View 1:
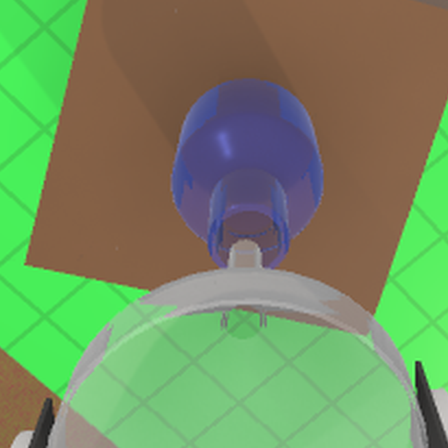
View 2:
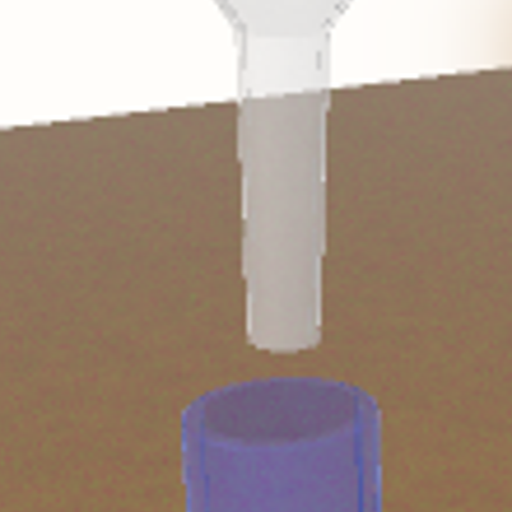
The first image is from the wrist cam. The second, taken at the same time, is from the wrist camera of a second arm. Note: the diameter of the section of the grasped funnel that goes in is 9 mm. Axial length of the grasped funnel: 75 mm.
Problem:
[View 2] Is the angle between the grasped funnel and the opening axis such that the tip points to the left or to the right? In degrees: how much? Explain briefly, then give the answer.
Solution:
Tip at [283, 339]
30 mm back along its center line: [282, 45]
If it were straight, that would be at [268, 45]
The difference has a component of 13.8 px to the right
At about 10.45 px/mm, that's 13.8 / 10.45 = 1.3 mm
Its back end leans asin(1.3 / 30) = 2° that way, so its tip points to the left
=> Left, 2 degrees
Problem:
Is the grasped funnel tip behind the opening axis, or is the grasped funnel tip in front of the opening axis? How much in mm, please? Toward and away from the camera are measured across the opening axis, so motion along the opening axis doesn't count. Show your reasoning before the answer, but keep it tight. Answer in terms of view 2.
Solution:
View 2: tip at [283, 339], opening at [280, 409]
View 1: tip at [245, 253], opening at [248, 241]
Let g be the gap along the axis, d the offset away from view 2's camera, and s the offset to the right in view 2
s ≈ 0.8 mm
In view 2 it looks 7.1 mm out along the axis: 0.93 g + 0.36 d = 7.1
In view 1 it looks -0.9 mm across the axis (right is positive): -0.96 d - 0.29 s = -0.9
Solving: g = 7.4 mm, d = 0.7 mm
=> Behind, 0.7 mm
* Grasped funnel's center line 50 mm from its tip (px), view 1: [242, 376]
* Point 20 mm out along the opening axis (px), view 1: [249, 283]
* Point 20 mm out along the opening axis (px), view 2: [270, 220]
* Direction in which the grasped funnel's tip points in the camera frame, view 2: [-0.03, 0.96, 0.26]
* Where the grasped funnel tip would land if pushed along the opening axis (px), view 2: [287, 406]
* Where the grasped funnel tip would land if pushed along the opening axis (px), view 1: [245, 239]
